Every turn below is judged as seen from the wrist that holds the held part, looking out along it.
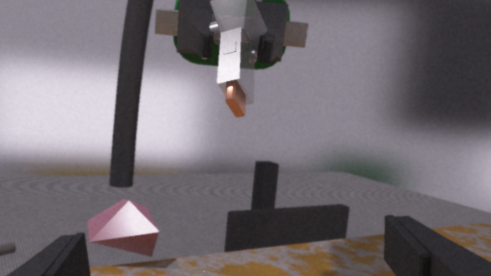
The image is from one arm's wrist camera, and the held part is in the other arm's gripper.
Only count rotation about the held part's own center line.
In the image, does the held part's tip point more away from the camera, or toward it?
Toward

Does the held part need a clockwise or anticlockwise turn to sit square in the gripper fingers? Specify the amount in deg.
27 degrees anticlockwise
